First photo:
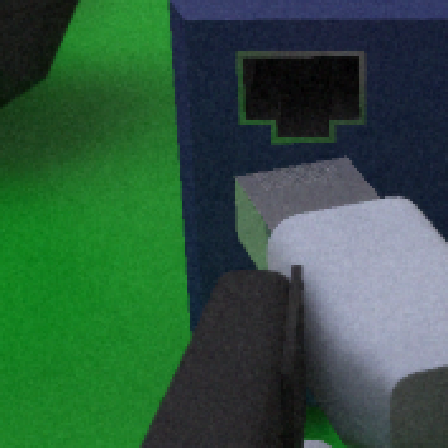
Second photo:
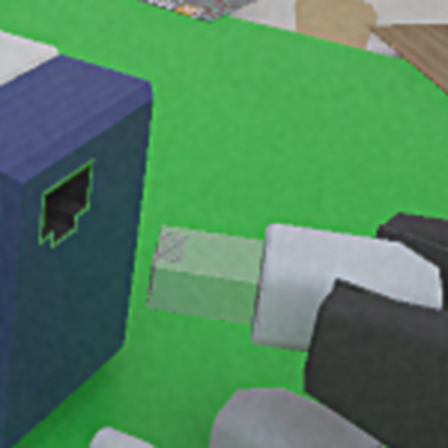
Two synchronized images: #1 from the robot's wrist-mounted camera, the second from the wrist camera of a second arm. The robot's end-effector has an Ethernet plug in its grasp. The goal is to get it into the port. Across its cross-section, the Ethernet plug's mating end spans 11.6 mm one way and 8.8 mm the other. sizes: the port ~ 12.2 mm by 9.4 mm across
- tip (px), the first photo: [291, 195]
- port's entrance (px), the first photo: [301, 88]
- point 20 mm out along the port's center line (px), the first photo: [291, 176]
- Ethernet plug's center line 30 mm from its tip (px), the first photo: [403, 350]
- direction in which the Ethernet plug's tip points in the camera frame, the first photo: [-0.37, -0.41, 0.83]
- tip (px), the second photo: [153, 265]
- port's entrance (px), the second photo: [66, 201]
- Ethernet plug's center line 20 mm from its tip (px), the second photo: [294, 288]
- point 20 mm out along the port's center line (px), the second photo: [189, 247]
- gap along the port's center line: 15.2 mm
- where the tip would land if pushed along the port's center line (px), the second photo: [62, 230]
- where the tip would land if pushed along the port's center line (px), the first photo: [299, 127]
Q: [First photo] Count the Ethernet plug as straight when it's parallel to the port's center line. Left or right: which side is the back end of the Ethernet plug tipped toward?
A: Right
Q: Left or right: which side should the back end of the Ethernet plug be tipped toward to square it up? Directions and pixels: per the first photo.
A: Left
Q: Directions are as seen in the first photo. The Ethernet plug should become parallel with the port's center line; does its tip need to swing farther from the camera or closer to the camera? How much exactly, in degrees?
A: closer, 3°
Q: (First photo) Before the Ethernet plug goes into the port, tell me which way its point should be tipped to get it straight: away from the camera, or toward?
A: Toward
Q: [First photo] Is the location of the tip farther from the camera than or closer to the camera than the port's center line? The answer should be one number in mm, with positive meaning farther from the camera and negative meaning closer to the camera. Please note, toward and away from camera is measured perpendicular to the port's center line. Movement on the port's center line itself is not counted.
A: 4.7
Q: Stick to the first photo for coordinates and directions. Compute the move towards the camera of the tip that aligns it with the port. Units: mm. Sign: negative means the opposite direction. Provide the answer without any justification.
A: 4.7
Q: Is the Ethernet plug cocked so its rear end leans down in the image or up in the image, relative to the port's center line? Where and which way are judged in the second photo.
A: up
